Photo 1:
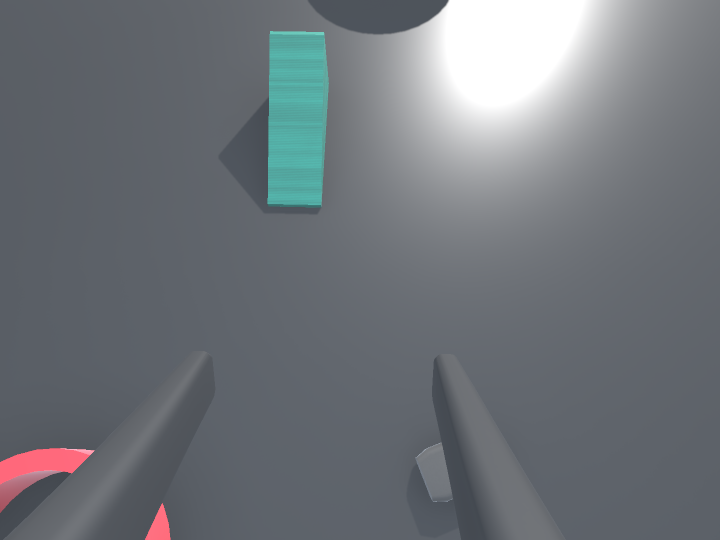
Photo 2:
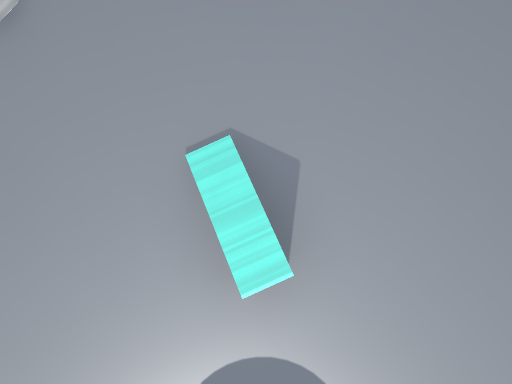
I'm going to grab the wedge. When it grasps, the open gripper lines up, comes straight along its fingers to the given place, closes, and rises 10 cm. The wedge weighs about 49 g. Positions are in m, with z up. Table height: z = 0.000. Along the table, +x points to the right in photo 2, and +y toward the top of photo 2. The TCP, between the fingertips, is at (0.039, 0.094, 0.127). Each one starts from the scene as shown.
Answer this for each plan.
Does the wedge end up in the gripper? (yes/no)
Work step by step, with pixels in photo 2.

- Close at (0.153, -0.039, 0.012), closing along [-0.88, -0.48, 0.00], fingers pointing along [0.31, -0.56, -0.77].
Open fingertips: (234, 242) and (314, 197)
Their height above the table: 0.012 m
Way in: a finger hits the wedge at (215, 221).
Answer: no

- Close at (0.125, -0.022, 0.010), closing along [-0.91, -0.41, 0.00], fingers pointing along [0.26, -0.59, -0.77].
Open fingertips: (184, 208) and (267, 170)
Their height above the table: 0.010 m
Way in: clear.
The fingers overlap it by 0.008 m from their tips.
Width at the pads: 0.028 m
Once gripped, the pads press on it head-on.
Weight: about 49 g
Center of mass: (245, 230)
The pads can hold that.
Answer: yes

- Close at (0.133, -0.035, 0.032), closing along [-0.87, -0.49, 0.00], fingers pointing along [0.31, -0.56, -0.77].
Open fingertips: (195, 236) and (281, 188)
Their height above the table: 0.032 m
Way in: clear.
Between the pads: nothing. They close 0.006 m short of it.
Answer: no
